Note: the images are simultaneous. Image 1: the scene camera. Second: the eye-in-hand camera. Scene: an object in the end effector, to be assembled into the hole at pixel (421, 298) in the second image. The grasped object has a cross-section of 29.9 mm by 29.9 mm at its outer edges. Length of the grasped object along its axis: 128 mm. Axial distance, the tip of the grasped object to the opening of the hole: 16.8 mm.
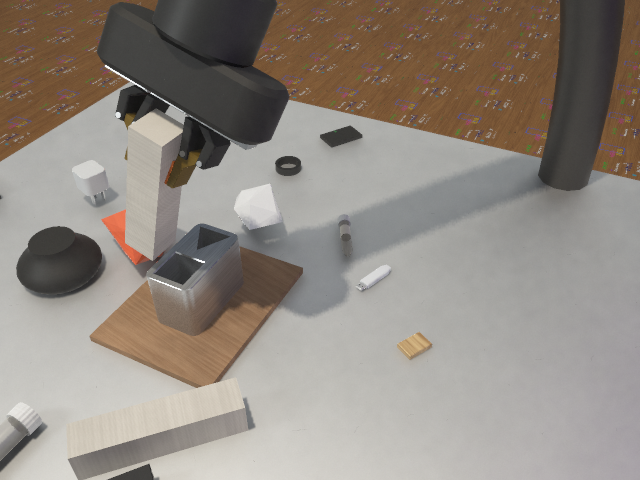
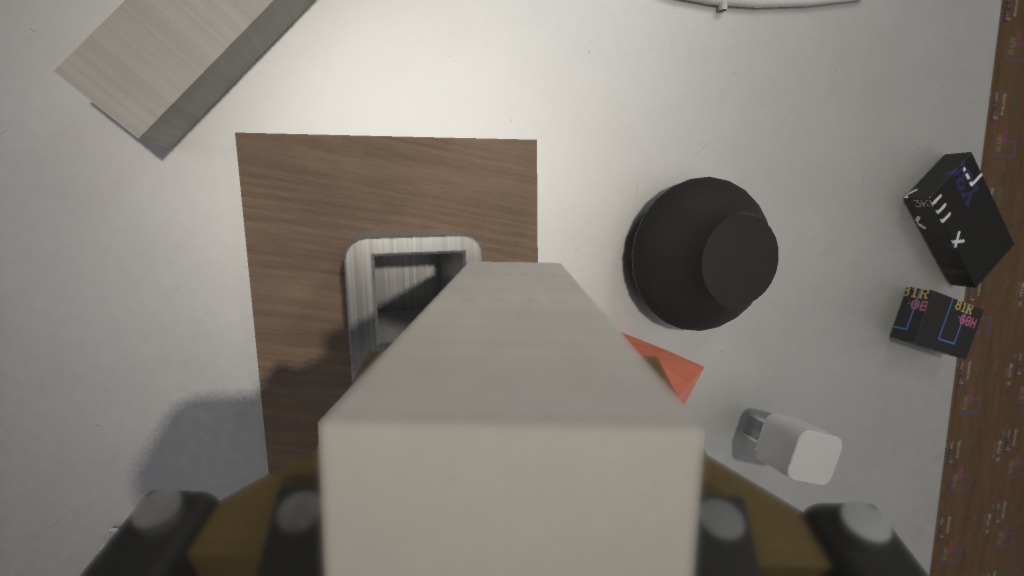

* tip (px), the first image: [150, 241]
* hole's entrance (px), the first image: [179, 267]
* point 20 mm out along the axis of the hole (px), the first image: [175, 250]
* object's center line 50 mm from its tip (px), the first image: [153, 201]
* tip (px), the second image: [514, 306]
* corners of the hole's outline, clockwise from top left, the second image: [374, 256], [463, 253], [465, 336], [379, 344]
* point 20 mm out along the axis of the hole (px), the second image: [428, 308]
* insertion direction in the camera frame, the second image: [-0.28, -0.15, 0.95]
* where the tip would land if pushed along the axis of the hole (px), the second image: [501, 298]
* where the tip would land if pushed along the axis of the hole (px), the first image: [153, 256]
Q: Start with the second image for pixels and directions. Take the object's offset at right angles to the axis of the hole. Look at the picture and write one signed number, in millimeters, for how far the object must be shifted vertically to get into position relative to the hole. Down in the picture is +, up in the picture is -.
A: -1.5 mm
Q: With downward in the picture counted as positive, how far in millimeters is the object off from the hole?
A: +1.5 mm
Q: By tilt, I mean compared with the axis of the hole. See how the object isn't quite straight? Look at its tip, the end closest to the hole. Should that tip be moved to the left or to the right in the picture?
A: Left
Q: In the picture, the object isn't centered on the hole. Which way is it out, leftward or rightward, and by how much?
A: Rightward, 28.7 mm
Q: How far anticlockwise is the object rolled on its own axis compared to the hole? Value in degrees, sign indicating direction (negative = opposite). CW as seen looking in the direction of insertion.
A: -2
